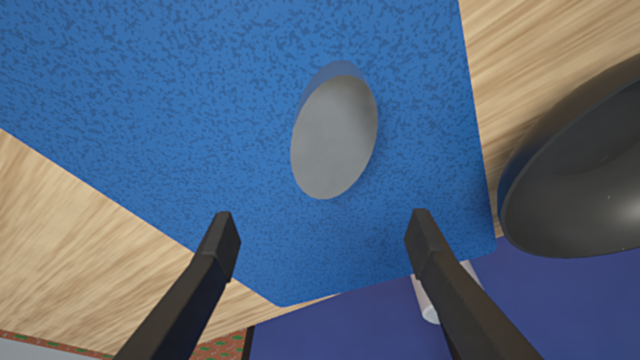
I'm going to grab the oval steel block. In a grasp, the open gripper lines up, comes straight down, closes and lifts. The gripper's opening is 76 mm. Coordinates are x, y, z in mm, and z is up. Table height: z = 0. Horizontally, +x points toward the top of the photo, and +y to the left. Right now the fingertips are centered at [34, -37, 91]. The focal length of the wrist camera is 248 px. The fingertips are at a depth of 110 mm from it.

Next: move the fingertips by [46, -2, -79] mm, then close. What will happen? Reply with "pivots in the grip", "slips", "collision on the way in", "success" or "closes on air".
slips

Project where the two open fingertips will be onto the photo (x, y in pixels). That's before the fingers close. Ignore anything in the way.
[257, 66] and [390, 63]
